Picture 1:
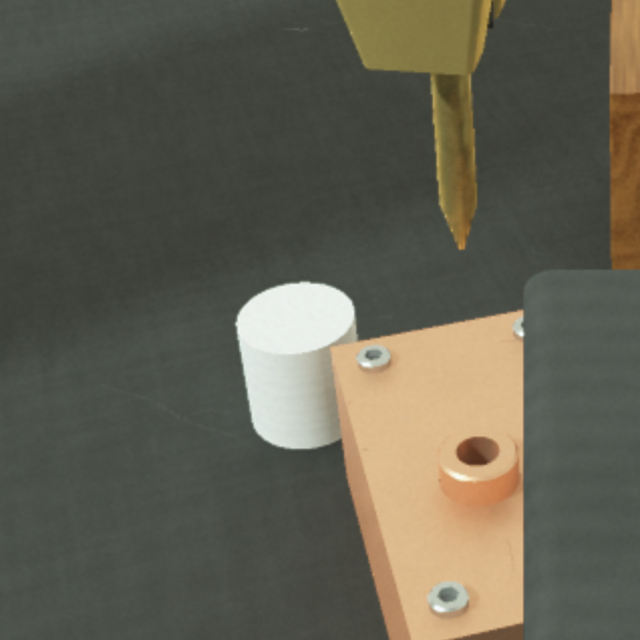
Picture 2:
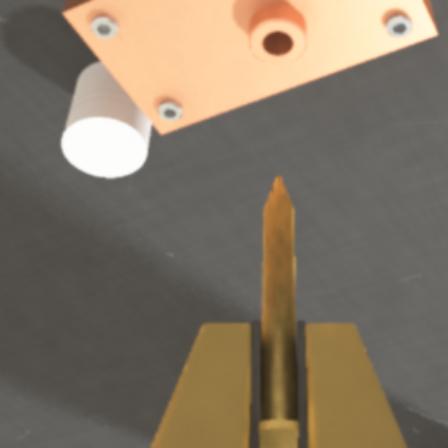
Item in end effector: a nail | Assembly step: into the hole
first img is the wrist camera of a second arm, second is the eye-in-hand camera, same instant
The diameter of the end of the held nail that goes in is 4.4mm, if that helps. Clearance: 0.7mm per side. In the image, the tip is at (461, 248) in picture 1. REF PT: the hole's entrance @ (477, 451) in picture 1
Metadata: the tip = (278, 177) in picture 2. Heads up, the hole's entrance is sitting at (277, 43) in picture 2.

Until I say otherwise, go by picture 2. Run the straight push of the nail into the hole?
Yes. It's lined up and straight, so push it straight in.

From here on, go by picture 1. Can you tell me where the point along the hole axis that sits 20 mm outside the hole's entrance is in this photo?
(469, 328)

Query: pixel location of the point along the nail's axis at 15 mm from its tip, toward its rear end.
(454, 140)

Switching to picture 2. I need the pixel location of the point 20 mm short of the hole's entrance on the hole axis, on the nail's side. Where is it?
(277, 120)

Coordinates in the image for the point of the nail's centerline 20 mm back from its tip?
(278, 286)

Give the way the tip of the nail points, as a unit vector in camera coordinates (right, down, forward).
[0.00, -0.68, 0.73]

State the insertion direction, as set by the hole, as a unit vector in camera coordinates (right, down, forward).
[0.00, -0.68, 0.73]

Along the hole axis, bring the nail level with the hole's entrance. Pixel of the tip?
(278, 44)

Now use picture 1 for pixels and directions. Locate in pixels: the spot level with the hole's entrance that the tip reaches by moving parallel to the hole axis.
(476, 451)
